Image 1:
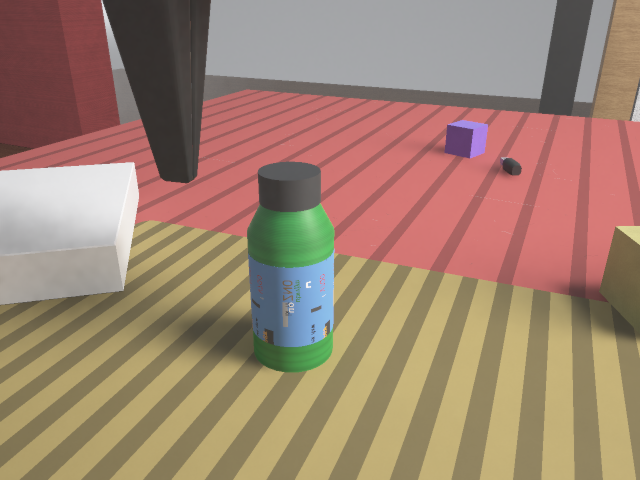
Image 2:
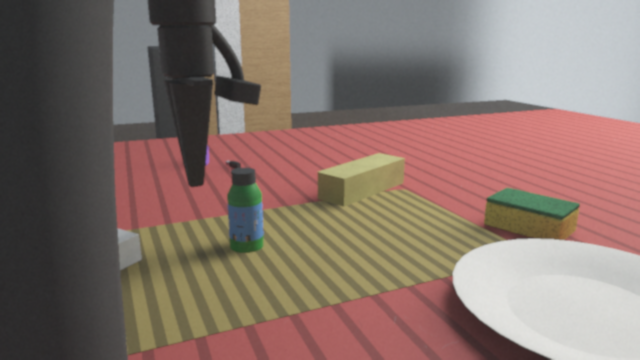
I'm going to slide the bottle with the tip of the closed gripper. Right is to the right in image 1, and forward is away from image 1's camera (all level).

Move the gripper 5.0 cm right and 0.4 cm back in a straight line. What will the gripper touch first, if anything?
The bottle
